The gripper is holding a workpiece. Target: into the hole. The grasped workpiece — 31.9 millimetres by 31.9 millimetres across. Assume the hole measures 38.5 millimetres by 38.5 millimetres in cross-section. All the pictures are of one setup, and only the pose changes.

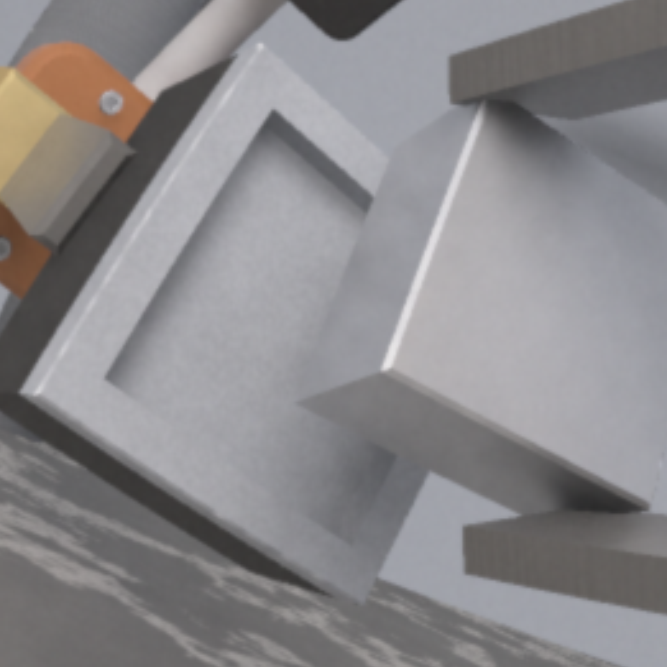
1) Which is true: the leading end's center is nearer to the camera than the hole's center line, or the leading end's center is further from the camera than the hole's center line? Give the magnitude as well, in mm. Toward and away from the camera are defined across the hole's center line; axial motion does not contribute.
further, 8 mm
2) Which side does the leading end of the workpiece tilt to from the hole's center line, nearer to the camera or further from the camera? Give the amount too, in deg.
further, 6 degrees
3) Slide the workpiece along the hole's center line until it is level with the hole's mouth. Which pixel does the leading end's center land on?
(367, 339)
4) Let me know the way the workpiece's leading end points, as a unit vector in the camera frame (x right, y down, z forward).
[-0.57, 0.19, 0.80]

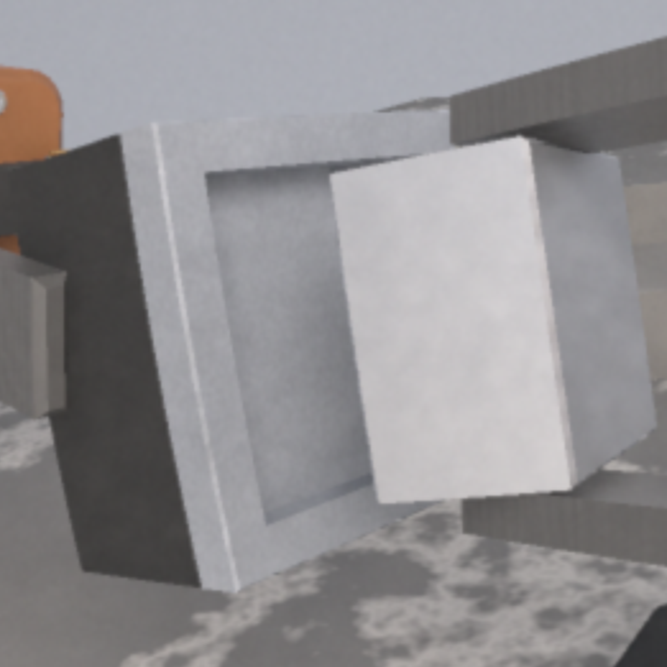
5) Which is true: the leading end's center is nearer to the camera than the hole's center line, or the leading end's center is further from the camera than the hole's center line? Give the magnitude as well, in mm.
nearer, 5 mm
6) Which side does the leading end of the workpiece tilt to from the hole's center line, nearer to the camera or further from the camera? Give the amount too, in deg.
nearer, 15 degrees
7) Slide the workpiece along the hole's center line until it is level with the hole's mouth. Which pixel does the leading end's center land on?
(327, 335)
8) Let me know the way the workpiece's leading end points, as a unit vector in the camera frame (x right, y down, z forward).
[-0.93, 0.12, 0.33]

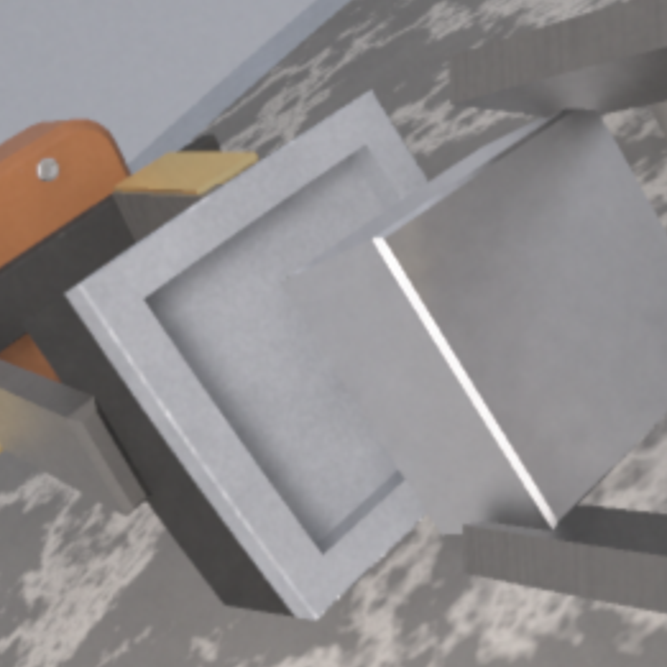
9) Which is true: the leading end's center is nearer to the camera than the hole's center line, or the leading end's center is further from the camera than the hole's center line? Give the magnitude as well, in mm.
further, 1 mm
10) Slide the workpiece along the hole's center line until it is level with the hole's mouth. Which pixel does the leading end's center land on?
(355, 359)
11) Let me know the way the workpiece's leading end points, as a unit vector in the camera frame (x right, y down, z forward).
[-0.60, 0.16, 0.78]

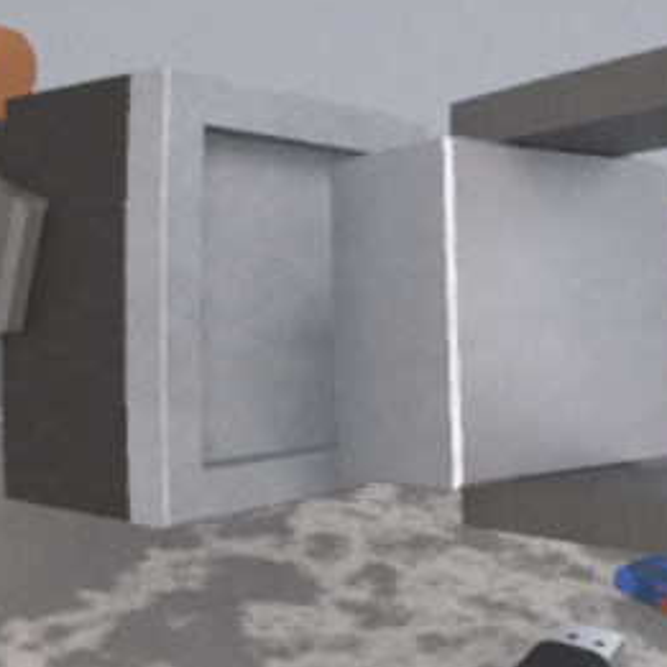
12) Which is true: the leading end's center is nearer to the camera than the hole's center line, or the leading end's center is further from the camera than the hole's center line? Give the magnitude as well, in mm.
nearer, 2 mm
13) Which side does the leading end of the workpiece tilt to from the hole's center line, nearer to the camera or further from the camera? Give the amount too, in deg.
further, 19 degrees
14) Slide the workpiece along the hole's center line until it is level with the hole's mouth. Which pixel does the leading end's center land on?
(300, 315)
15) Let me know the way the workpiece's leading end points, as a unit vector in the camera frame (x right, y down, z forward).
[-0.67, 0.02, 0.74]

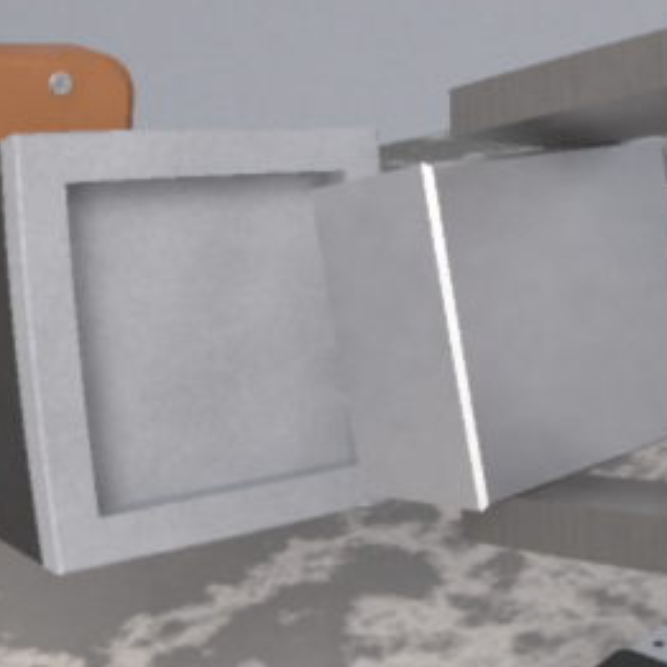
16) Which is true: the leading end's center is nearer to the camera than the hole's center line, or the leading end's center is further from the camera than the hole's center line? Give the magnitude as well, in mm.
further, 15 mm
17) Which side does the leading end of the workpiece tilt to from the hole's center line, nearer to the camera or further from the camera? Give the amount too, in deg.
0 degrees
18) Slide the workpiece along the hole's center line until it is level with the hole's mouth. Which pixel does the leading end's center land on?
(330, 315)
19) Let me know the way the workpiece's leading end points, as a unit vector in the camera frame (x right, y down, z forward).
[-0.67, 0.02, 0.74]

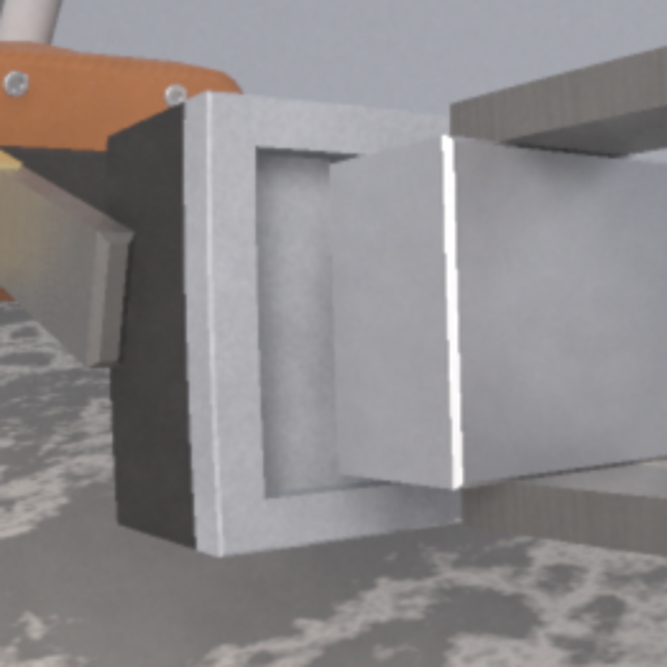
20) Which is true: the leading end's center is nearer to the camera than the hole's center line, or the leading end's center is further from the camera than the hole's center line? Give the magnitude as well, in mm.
0 mm
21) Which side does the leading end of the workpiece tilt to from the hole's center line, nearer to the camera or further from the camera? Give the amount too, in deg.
0 degrees
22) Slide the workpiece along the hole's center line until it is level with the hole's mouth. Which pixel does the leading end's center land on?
(402, 319)
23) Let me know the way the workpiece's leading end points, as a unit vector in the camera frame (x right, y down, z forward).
[-0.67, 0.02, 0.74]
